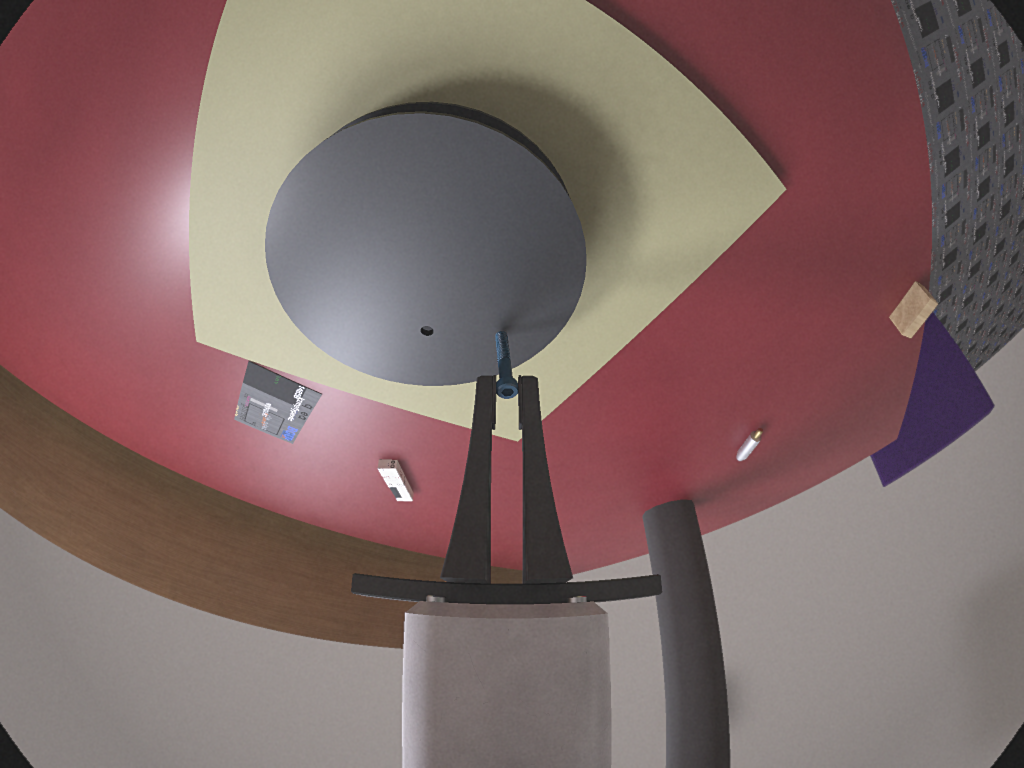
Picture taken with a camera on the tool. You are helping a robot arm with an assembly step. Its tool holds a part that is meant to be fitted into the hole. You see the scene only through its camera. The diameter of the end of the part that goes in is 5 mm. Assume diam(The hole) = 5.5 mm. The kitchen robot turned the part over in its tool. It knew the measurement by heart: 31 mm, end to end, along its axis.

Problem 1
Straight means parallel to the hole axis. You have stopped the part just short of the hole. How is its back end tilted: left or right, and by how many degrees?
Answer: Right, 2.0°
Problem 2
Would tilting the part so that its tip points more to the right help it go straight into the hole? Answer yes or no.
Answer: yes
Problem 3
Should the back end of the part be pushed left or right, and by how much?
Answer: Left, 2.0°
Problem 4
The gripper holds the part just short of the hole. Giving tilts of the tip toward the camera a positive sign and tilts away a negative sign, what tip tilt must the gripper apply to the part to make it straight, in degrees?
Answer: +5.6°
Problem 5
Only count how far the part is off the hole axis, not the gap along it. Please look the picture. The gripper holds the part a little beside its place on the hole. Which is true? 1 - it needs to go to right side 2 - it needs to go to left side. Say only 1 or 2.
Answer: 2
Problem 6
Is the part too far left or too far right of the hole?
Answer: right
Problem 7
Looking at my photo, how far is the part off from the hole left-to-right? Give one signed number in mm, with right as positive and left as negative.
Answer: +29.9 mm
